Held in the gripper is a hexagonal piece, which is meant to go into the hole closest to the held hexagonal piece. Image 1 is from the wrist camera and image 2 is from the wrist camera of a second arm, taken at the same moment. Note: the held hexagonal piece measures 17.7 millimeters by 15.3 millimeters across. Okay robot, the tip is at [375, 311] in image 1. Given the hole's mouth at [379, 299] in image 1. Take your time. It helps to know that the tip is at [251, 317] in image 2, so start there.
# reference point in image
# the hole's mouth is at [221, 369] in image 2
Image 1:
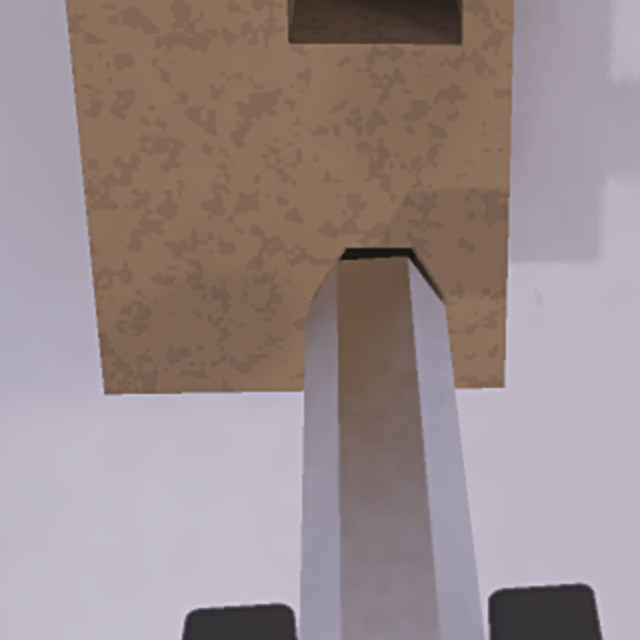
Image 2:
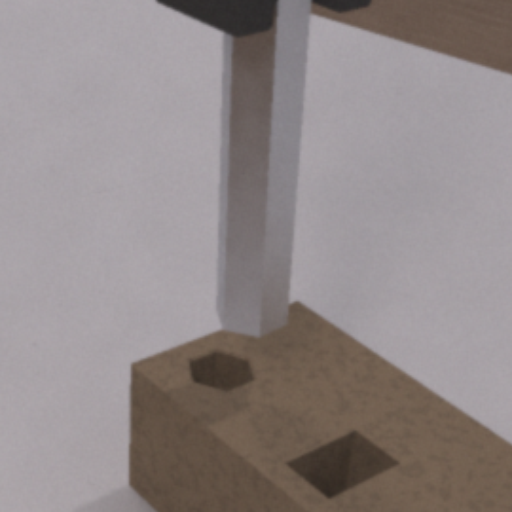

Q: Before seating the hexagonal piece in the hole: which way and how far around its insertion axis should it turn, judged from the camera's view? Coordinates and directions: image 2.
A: clockwise 3°
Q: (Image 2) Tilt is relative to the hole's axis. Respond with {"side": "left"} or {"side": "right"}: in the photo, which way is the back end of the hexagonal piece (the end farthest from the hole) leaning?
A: {"side": "left"}
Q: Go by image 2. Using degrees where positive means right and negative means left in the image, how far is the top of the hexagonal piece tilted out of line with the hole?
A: -2°
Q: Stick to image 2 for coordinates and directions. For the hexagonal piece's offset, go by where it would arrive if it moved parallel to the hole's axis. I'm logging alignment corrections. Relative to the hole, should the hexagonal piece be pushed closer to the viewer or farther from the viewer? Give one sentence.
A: It should be pushed farther from the viewer.
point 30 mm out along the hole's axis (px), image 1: [379, 411]
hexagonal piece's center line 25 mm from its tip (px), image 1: [381, 420]
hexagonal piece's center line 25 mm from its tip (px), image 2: [256, 220]
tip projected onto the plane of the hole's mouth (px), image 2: [244, 385]
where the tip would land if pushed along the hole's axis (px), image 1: [376, 243]
